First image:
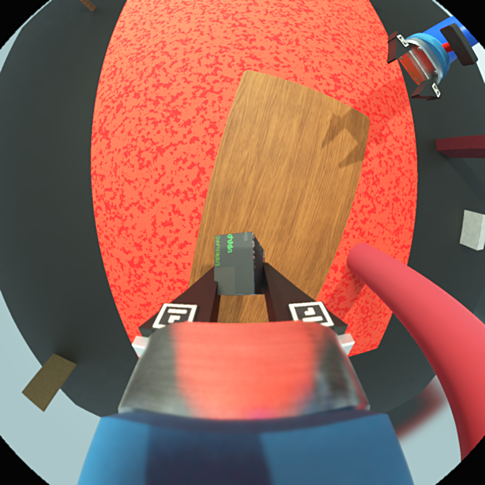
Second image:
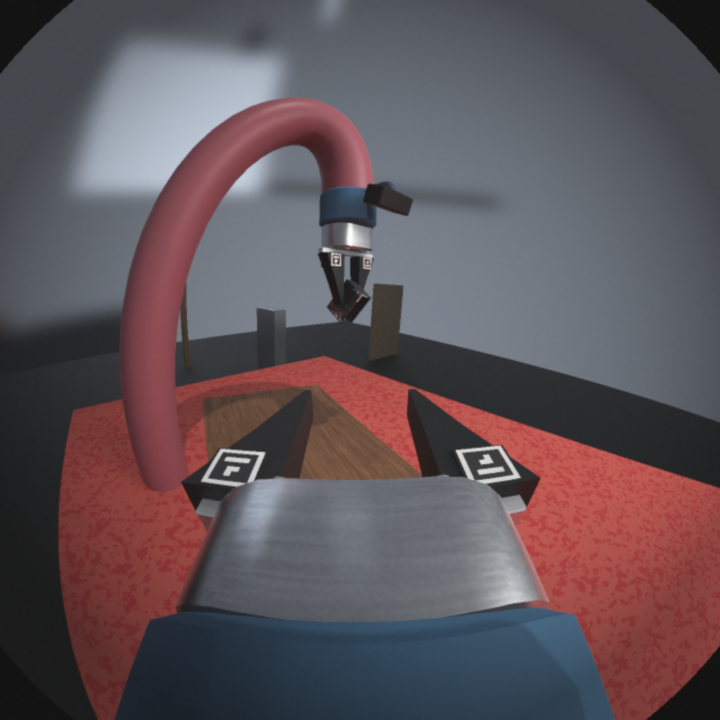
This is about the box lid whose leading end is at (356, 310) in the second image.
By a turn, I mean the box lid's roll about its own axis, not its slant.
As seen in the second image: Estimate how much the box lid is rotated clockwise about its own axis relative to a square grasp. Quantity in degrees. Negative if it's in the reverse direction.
14.2
